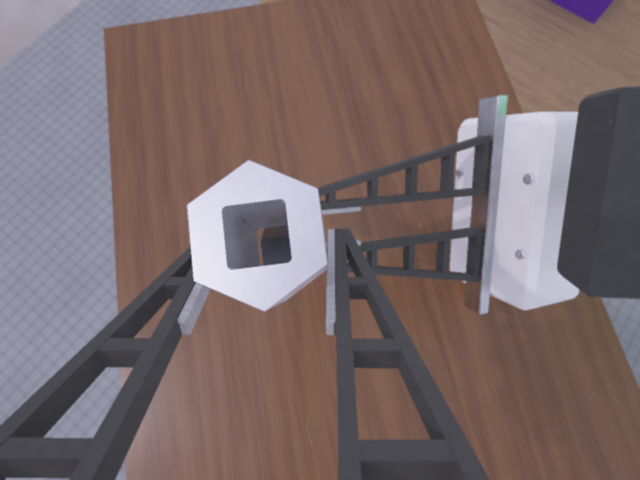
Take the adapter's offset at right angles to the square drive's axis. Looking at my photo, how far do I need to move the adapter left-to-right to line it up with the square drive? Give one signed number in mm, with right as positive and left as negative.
+0.6 mm

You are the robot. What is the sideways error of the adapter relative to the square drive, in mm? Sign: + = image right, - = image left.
-0.6 mm

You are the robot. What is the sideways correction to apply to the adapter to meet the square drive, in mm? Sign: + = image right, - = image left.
+0.6 mm

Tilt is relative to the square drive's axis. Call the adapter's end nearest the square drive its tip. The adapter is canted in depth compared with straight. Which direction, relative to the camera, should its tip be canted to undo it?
Toward the camera

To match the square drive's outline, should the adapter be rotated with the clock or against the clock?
with

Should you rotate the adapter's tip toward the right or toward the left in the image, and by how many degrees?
Toward the left, 8°

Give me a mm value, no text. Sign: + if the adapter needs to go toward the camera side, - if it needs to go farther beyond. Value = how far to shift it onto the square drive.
-4.9

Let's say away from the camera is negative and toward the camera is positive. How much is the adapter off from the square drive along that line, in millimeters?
+4.9 mm
